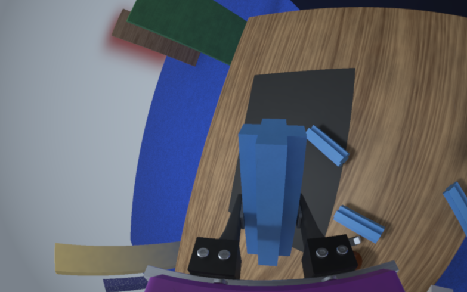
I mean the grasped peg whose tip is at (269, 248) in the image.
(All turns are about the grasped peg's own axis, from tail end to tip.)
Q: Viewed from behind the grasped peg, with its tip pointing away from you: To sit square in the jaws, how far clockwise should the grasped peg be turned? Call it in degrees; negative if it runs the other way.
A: -5
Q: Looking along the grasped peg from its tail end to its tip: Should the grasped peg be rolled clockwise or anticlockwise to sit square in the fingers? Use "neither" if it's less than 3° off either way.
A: anticlockwise
